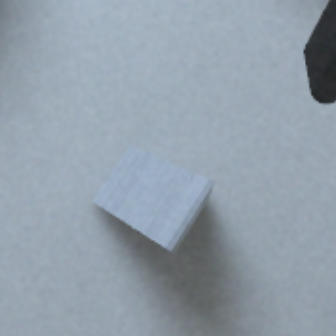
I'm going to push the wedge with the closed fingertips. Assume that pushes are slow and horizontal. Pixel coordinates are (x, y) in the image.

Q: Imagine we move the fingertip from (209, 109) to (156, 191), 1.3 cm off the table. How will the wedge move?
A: It slides, and turns counterclockwise by about 35° (seen from above).

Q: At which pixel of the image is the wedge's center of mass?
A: (161, 203)

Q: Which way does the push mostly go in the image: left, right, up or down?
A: down
